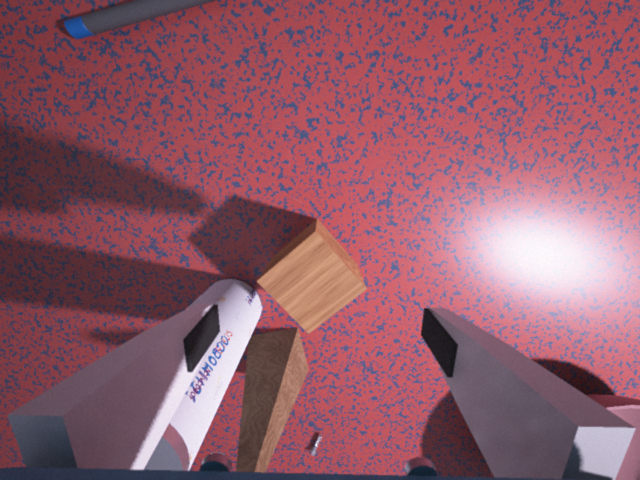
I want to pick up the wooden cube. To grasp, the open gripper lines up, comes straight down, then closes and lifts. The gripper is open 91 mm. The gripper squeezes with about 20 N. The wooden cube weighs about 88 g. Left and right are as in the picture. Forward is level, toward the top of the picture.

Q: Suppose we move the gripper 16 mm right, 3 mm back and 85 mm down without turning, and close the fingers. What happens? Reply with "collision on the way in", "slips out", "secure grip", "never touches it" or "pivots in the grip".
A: collision on the way in
